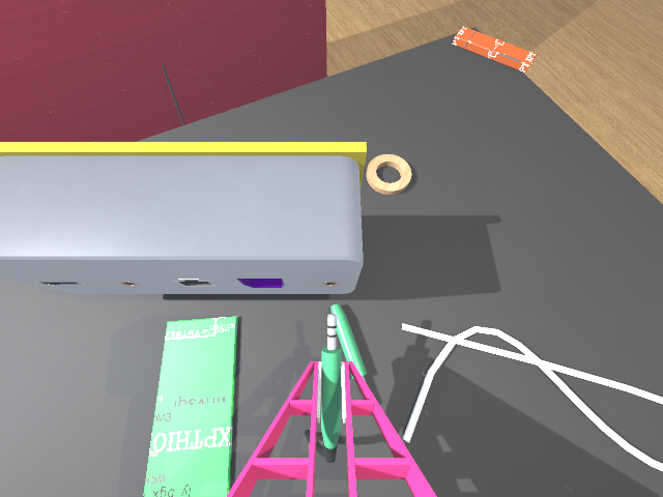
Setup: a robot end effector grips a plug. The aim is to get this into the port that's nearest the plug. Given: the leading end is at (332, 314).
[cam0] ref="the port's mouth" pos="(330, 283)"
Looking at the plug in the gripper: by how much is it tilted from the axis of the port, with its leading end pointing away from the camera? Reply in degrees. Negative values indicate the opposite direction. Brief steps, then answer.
If it were straight, the plug would be seen about 82° from end-on
It's seen about 105° from end-on
Its rear end leans 105 - 82 = 23° farther from the camera, so its leading end points closer to the camera
Final answer: -23

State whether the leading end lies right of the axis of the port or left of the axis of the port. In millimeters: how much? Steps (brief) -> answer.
Leading end at (332, 314), port at (330, 283)
Gap along the axis ≈ 12.4 mm
Pushed straight in, it lands at (332, 283)
Its miss has a component of 1.4 px right
Scale that way ≈ 2.44 px/mm
Offset = 1.4 / 2.44 = 0.6 mm
Final answer: right, 0.6 mm

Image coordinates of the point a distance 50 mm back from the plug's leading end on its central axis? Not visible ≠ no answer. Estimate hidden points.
(330, 439)

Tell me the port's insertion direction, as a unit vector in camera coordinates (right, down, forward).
[0.00, -0.93, 0.37]

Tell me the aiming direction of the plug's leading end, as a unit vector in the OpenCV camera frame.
[0.01, -1.00, -0.02]

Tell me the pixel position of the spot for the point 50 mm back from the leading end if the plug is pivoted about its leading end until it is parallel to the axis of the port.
(332, 469)
